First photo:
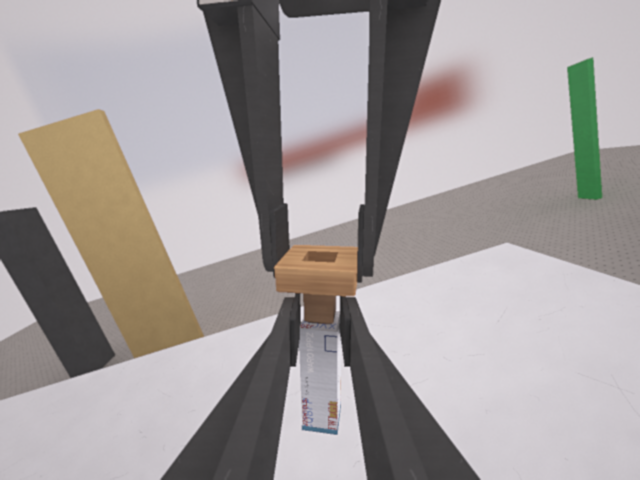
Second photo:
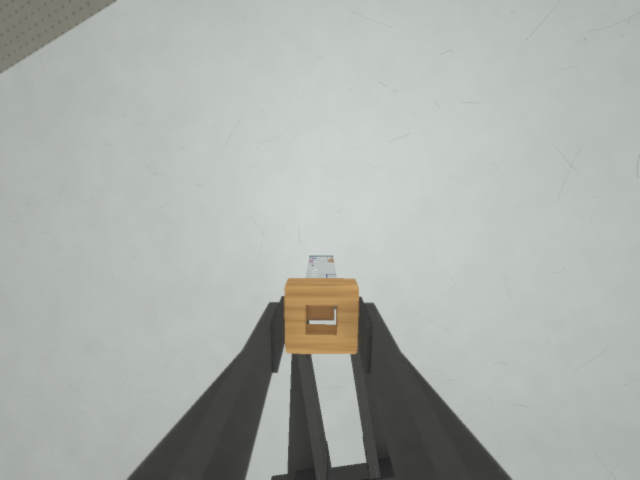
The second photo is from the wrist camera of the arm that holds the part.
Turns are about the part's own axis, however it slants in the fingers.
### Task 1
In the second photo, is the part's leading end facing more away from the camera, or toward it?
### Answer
Away
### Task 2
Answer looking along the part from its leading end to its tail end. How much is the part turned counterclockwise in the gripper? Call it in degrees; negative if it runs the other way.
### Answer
0
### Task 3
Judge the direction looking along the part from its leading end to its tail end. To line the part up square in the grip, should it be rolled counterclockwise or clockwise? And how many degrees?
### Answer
0°
